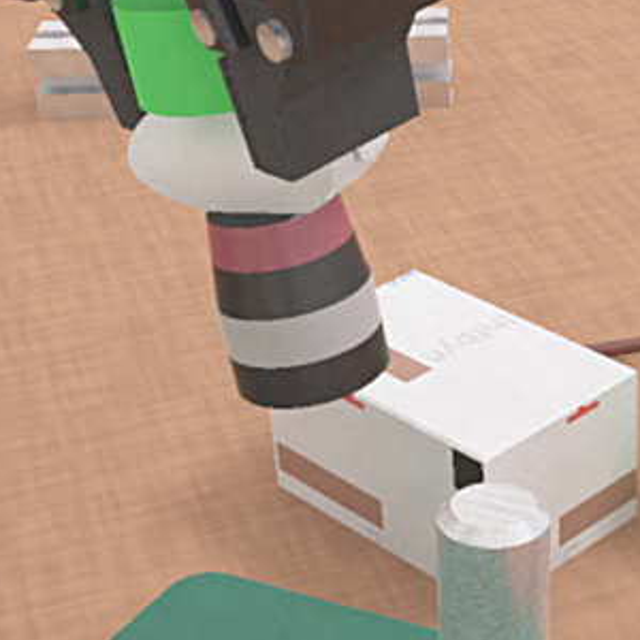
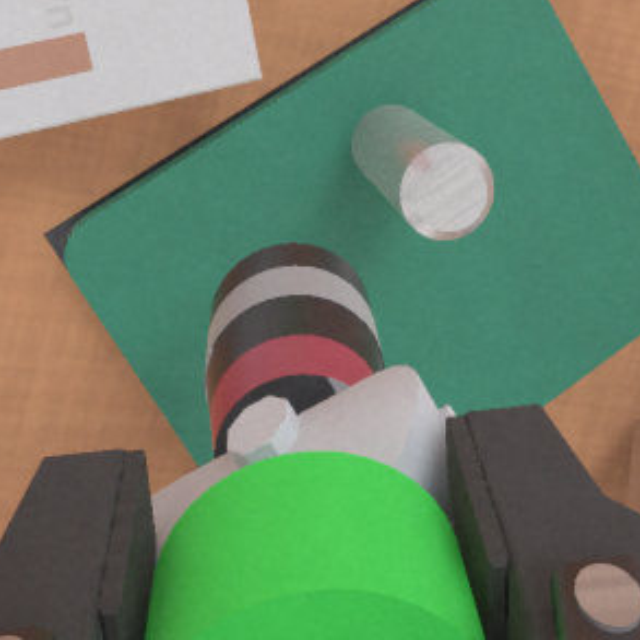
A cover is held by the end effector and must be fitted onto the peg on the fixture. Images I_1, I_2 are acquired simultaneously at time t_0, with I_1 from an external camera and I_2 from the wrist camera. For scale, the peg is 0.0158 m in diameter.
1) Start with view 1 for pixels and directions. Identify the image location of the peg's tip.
[493, 504]
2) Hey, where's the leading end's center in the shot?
[314, 372]
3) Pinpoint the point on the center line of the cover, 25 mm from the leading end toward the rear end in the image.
[274, 209]
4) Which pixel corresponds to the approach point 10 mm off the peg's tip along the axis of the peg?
[493, 440]
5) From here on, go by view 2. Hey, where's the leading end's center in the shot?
[290, 316]
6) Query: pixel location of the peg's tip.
[451, 195]
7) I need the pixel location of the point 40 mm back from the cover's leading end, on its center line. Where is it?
[307, 557]
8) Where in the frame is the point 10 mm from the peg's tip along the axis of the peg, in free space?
[474, 214]
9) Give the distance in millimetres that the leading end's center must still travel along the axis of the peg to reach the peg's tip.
12.1 mm
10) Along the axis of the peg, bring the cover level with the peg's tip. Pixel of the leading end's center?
[278, 283]
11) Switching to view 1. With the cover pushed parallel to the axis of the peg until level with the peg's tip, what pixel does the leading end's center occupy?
[318, 447]
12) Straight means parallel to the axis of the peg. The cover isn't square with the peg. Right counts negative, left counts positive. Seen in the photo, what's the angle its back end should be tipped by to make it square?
-9.8°
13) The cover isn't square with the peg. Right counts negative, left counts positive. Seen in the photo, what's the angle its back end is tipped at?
9.8°
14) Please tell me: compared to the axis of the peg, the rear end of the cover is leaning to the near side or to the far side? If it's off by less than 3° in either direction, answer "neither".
neither
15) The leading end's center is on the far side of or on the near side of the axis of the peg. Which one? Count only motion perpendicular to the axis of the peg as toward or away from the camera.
Far side
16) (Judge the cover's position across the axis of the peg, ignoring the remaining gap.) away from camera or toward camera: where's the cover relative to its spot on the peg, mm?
away from camera, 17.5 mm
